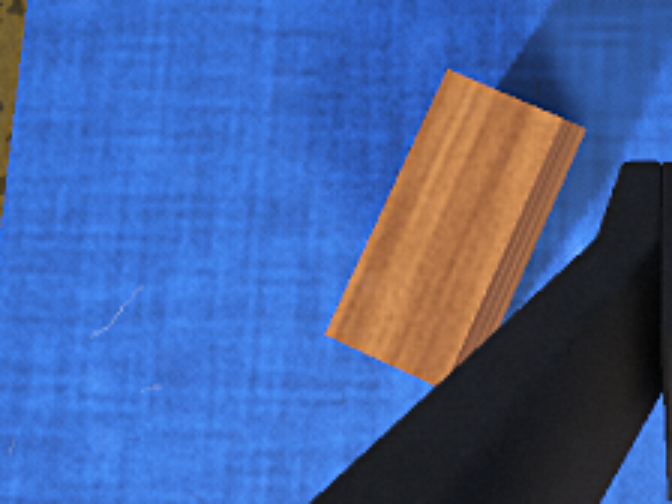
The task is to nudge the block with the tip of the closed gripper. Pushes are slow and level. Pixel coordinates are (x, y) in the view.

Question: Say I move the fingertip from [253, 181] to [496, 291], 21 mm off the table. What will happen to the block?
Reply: It slides, and turns counterclockwise by about 60° (seen from above).

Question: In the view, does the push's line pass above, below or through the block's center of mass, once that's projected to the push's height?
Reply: Below it

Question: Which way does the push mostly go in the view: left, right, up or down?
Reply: right
